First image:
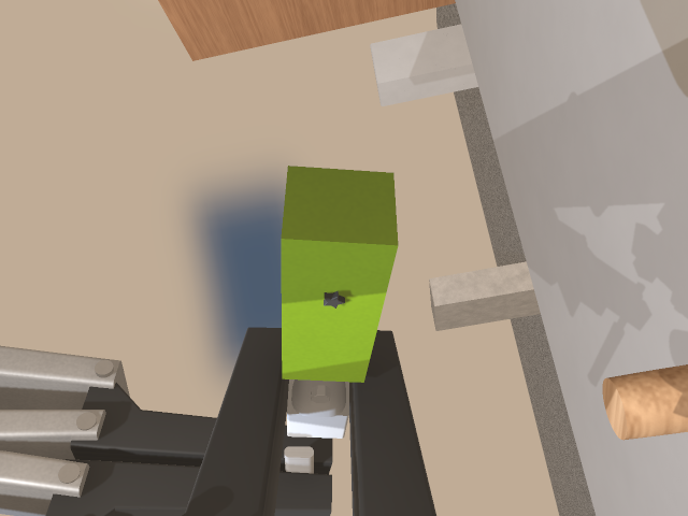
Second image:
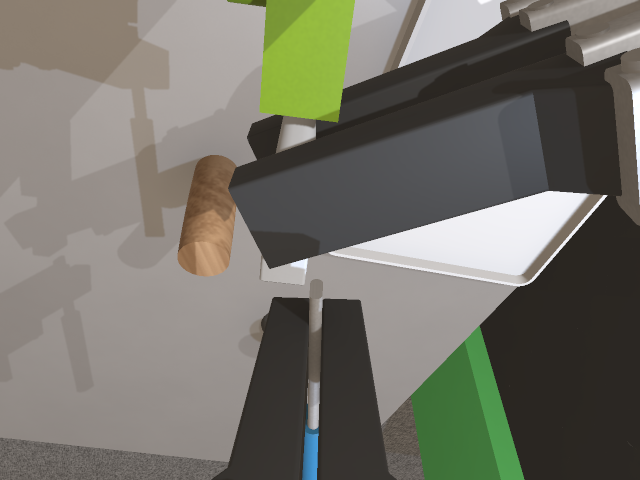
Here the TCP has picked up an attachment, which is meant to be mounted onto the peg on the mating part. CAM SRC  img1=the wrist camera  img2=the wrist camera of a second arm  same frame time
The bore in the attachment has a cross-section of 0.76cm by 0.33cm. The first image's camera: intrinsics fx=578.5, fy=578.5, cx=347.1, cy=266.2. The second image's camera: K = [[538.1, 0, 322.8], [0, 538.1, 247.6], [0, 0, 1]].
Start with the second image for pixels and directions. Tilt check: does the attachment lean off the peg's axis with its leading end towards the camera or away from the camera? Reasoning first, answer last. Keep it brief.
If it were straight, the attachment would be seen about 55° from end-on
It's seen about 57° from end-on
Its rear end leans 57 - 55 = 2° away from the camera, so its leading end points towards the camera
Answer: Towards

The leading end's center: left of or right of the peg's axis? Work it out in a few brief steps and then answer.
Leading end at (284, 266), peg at (316, 288)
Gap along the axis ≈ 2.9 mm
Pushed straight on, it lands at (284, 277)
Its miss has a component of 31.8 px left
Scale that way ≈ 4.64 px/mm
Offset = 31.8 / 4.64 = 6.9 mm
Answer: Left

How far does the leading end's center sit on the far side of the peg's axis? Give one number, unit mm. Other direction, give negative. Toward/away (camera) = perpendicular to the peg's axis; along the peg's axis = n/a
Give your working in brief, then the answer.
The second image: leading end at (284, 266), peg at (316, 288)
The first image: leading end at (316, 419), peg at (299, 452)
Let g be the gap along the axis, d the offset away from the second image's camera, and s the offset to the right in the second image
s ≈ -6.9 mm
In the second image it looks 4.7 mm out along the axis: 0.8 g + 0.6 d + 0.02 s = 4.7
In the first image it looks 4.5 mm across the axis (right is positive): 1.0 d - 0.04 s = 4.5
Solving: g = 2.9 mm, d = 4.2 mm
Answer: 4.2

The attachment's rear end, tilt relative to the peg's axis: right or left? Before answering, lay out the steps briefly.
Leading end at (284, 266)
50 mm back along its center line: (310, 18)
If it were straight, that would be at (280, 18)
The difference has a component of 29.9 px right
At about 5.98 px/mm, that's 29.9 / 5.98 = 5.0 mm
Its rear end leans asin(5.0 / 50) = 6° that way, so its leading end points left
Answer: Right

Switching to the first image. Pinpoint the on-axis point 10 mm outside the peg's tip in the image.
(298, 432)

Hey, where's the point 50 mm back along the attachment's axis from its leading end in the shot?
(328, 307)

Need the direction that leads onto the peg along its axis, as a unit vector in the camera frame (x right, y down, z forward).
[-0.04, 0.67, 0.74]

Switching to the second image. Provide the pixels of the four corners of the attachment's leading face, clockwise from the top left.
(266, 247), (307, 252), (304, 286), (259, 281)

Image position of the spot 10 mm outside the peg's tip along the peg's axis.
(317, 249)

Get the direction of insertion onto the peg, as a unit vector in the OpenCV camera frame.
[-0.02, 0.84, 0.54]

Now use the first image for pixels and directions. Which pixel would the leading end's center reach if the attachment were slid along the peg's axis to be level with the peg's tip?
(316, 424)

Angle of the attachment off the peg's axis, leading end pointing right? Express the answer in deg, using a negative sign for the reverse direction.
-2

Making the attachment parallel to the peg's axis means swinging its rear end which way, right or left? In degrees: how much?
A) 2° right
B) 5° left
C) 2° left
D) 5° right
C
